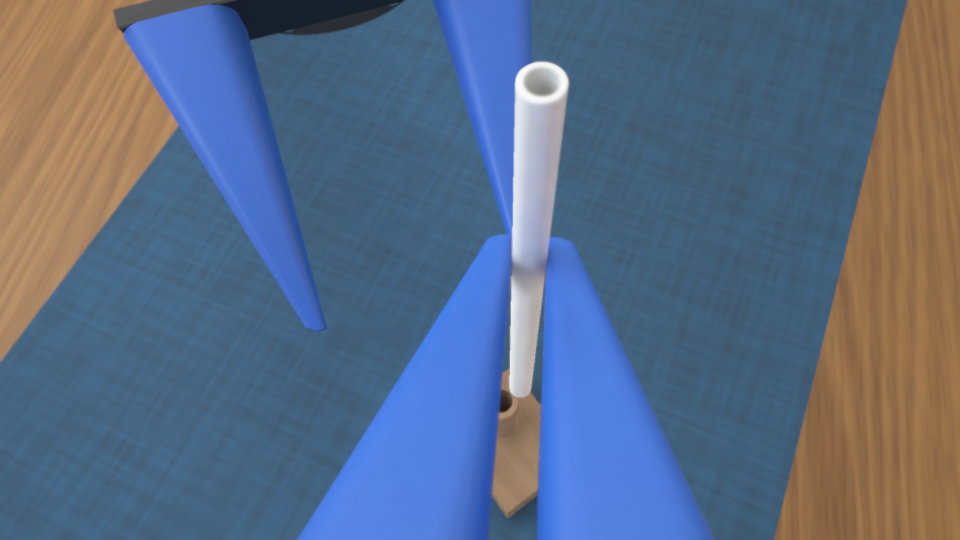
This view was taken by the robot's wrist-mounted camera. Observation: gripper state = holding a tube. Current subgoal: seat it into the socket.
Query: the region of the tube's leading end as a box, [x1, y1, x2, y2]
[509, 376, 531, 397]
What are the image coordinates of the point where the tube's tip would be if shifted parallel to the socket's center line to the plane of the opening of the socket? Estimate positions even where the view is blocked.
(518, 416)
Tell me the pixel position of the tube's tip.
(520, 387)
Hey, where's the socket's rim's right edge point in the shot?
(512, 400)
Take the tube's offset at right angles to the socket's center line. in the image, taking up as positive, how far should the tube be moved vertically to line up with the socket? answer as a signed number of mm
+6 mm
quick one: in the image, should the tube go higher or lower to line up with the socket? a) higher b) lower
a
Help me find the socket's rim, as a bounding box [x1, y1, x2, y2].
[488, 389, 512, 412]
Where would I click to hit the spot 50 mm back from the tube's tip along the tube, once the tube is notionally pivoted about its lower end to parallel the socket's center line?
(523, 324)
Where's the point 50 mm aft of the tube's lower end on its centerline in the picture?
(524, 325)
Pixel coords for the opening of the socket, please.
(500, 400)
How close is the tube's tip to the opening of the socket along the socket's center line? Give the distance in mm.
Unclear from nearly end-on: roughly 29 to 54 mm. A side view would settle it.
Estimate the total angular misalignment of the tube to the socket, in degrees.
0°
